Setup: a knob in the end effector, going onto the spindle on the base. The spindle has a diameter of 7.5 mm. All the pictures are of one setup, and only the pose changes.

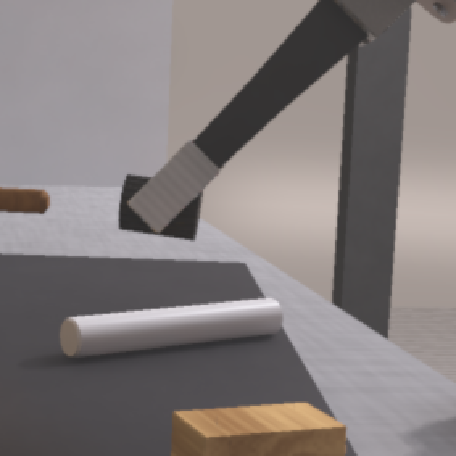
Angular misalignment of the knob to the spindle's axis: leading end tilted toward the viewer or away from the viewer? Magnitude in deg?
0°
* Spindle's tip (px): (48, 201)

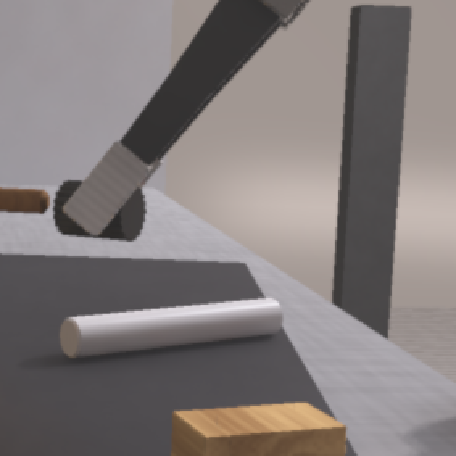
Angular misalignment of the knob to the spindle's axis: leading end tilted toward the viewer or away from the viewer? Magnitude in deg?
Away, 19°
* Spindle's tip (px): (48, 201)

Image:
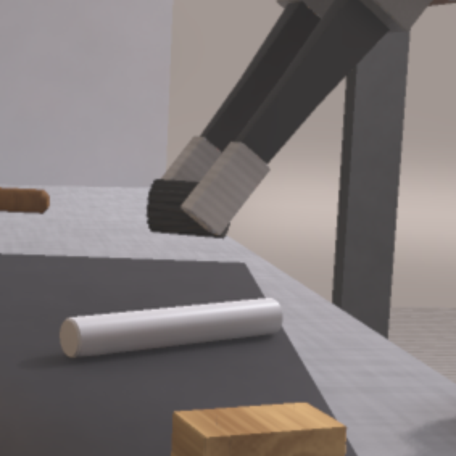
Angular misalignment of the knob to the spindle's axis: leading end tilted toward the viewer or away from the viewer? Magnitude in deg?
Away, 11°
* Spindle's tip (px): (48, 201)

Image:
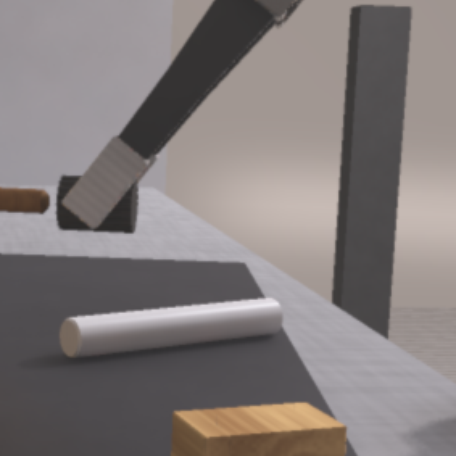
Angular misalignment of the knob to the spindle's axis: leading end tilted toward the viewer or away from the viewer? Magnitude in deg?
0°
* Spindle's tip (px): (48, 201)

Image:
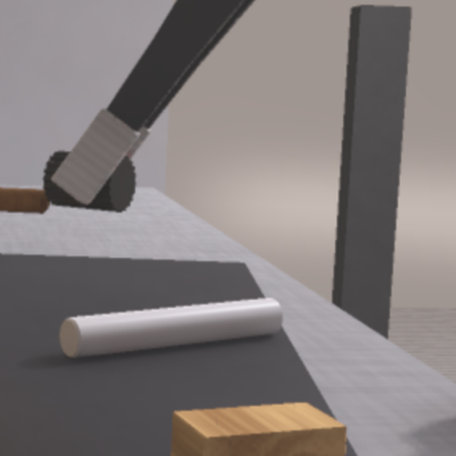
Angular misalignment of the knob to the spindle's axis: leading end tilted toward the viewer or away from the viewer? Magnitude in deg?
Away, 20°
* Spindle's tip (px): (48, 201)

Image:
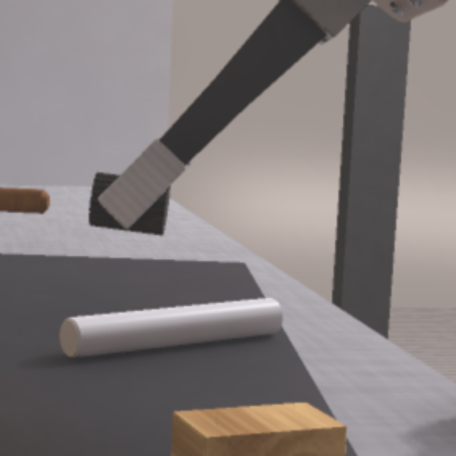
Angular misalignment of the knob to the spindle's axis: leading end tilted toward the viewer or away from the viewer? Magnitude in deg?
Toward, 2°
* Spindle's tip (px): (48, 201)

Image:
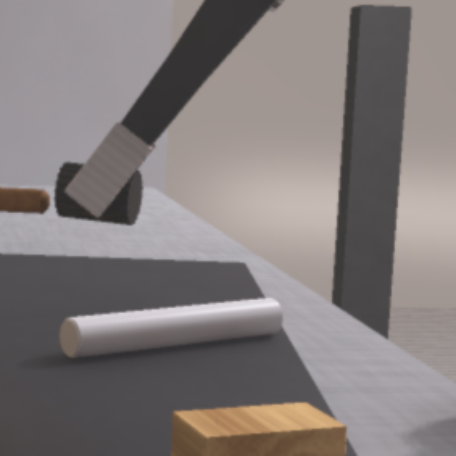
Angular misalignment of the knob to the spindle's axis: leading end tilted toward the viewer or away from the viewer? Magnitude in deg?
Away, 8°
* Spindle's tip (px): (48, 201)

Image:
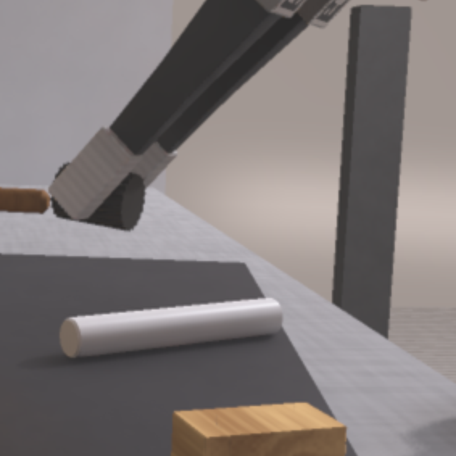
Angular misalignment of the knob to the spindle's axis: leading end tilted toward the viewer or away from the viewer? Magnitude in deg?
Away, 16°
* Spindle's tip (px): (48, 201)
